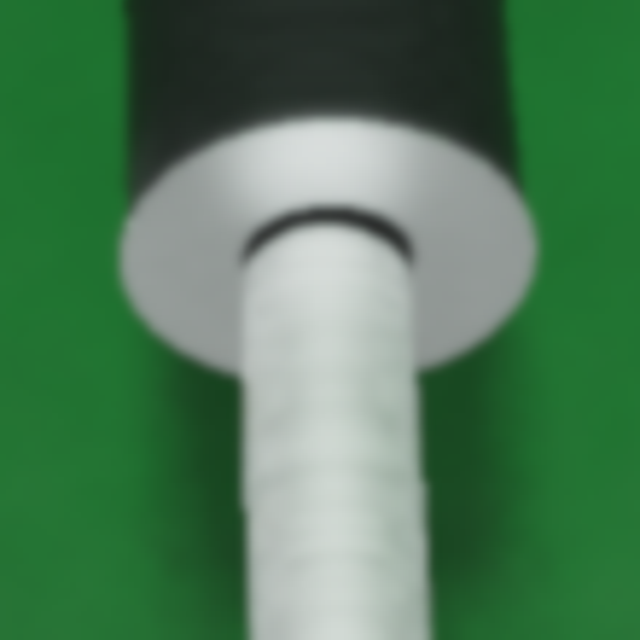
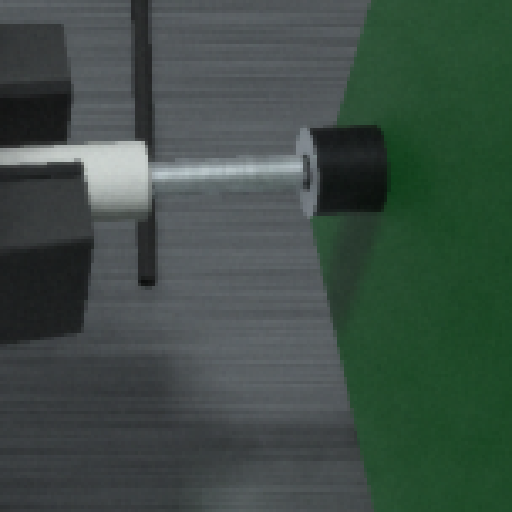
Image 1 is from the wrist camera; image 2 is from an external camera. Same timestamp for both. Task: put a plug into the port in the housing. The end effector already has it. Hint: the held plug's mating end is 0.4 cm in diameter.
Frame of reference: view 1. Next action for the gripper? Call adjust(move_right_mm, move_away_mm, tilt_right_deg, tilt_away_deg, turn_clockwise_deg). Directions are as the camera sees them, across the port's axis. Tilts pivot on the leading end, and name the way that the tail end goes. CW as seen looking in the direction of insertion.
adjust(0.1, 0.0, 1, 0, 0)
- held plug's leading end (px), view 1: [325, 261]
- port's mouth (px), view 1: [327, 256]
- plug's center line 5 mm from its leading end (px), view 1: [332, 440]
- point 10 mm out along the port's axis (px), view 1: [347, 626]
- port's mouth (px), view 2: [306, 172]
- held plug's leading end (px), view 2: [305, 171]
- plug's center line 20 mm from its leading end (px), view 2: [126, 181]
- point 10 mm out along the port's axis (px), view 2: [217, 177]
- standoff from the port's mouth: 0 mm
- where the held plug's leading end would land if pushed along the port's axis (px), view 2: [306, 171]
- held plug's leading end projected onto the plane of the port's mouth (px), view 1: [324, 256]
